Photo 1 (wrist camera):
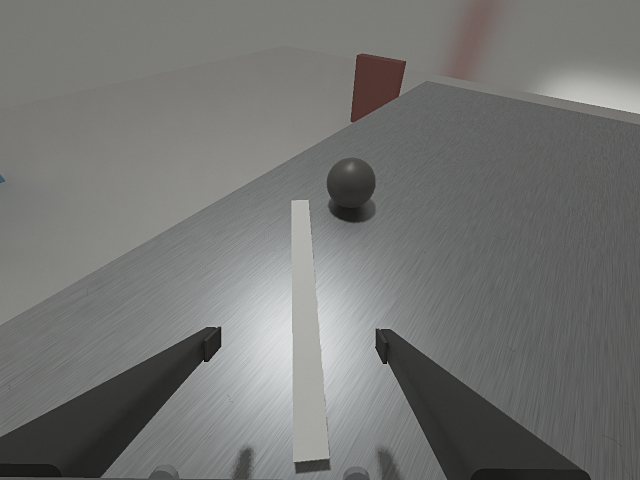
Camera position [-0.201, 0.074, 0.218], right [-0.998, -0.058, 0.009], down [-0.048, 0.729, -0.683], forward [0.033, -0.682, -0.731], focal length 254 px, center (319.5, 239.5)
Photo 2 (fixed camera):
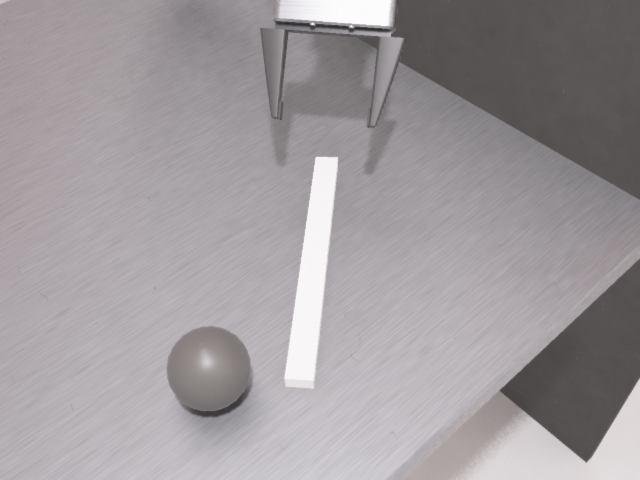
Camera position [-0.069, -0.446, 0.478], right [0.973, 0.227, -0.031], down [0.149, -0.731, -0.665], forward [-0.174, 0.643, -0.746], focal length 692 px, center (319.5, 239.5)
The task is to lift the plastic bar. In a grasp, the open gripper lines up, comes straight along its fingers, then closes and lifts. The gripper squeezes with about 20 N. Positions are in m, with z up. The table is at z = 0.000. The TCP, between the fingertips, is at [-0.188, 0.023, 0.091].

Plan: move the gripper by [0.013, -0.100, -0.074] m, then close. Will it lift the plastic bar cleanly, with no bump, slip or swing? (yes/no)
no

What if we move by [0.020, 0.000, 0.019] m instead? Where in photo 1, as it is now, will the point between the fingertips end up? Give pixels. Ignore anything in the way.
[252, 317]

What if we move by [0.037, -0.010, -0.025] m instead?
[241, 334]
